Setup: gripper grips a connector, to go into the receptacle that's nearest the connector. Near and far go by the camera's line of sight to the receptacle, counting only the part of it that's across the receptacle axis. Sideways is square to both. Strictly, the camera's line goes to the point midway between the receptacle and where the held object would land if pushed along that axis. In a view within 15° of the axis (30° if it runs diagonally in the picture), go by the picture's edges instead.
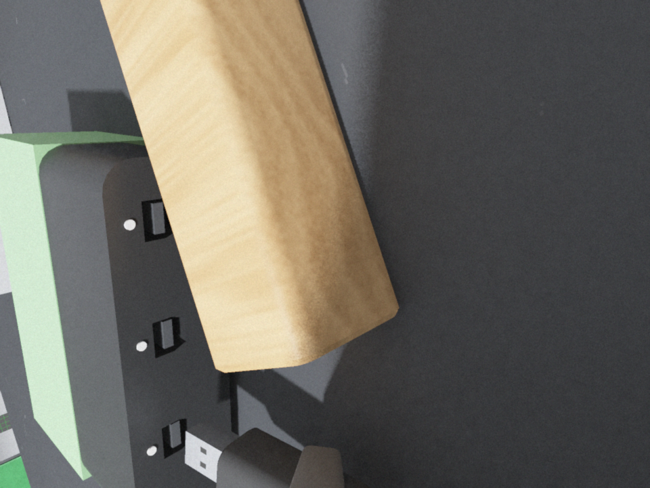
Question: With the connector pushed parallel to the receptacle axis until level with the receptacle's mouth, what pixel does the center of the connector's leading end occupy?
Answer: (180, 424)
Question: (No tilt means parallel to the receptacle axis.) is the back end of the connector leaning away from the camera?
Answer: yes
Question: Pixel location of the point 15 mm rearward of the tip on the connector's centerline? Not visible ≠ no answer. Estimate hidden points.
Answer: (247, 467)
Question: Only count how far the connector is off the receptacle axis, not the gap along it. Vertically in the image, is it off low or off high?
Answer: High
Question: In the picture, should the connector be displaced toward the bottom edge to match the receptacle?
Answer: Yes
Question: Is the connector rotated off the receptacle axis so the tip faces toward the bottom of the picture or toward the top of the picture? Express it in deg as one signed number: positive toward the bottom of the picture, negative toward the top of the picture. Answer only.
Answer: 7
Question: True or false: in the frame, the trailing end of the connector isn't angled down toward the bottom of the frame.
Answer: True
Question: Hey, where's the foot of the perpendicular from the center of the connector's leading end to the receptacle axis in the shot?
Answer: (194, 450)
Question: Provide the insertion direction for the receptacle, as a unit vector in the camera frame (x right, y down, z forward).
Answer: [-0.74, -0.21, 0.64]
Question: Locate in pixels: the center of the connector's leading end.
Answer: (197, 438)
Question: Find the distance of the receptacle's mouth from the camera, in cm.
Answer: 12.5 cm
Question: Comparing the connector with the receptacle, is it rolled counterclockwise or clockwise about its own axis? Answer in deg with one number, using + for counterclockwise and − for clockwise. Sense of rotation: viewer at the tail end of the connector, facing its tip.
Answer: -5
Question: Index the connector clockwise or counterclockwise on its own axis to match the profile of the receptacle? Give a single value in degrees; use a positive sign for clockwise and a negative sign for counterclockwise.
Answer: -5
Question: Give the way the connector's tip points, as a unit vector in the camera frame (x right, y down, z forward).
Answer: [-0.84, -0.20, 0.50]
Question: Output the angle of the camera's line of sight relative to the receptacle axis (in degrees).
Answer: 46
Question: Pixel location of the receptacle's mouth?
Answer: (177, 435)
